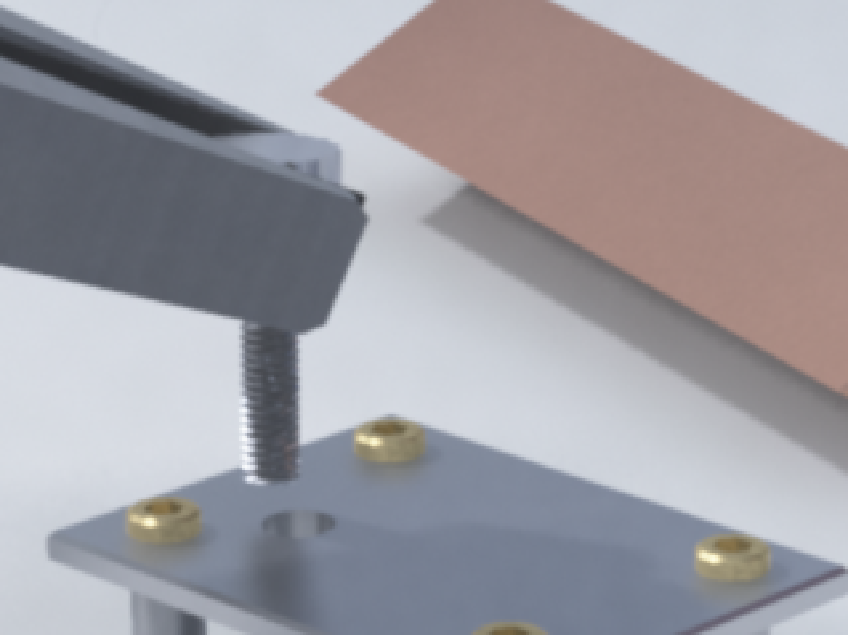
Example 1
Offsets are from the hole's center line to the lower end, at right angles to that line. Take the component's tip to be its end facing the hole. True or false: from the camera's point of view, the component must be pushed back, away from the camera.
False
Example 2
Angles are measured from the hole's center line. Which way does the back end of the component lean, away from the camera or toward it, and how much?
Away from the camera, 5 degrees.
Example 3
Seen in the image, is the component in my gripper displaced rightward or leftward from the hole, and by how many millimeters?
Leftward, 1.7 mm
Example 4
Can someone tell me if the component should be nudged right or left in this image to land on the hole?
It should be nudged right.
